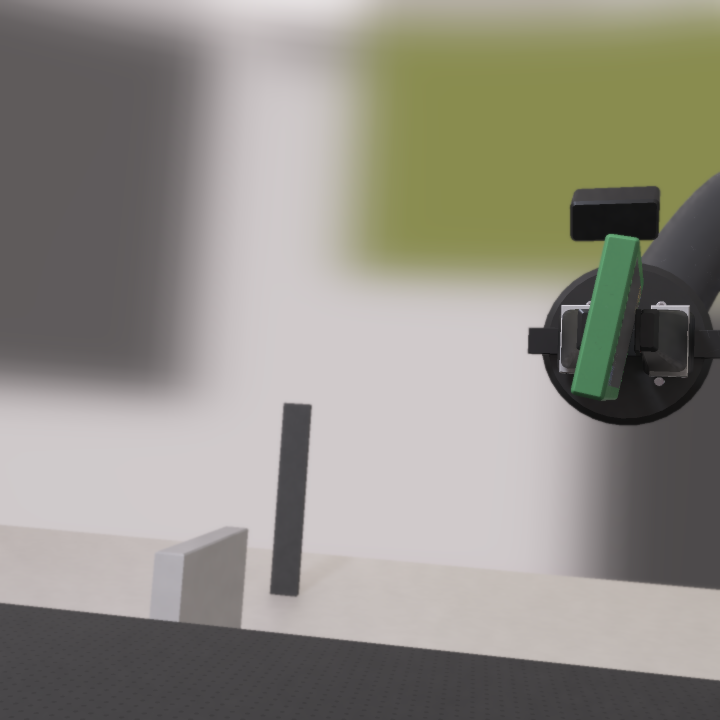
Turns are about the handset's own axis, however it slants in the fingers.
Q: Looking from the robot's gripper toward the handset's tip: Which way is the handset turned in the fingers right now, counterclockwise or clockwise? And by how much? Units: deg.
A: 10 degrees counterclockwise

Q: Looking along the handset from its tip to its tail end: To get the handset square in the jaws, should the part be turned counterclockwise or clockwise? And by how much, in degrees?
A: 10 degrees counterclockwise

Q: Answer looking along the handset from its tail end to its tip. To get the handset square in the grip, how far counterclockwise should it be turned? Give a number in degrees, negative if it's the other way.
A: -10
